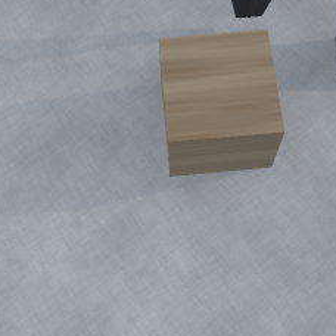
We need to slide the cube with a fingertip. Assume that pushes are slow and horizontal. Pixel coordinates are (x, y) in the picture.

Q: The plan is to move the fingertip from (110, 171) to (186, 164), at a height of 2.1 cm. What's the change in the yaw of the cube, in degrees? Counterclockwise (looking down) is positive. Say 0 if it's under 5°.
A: 24
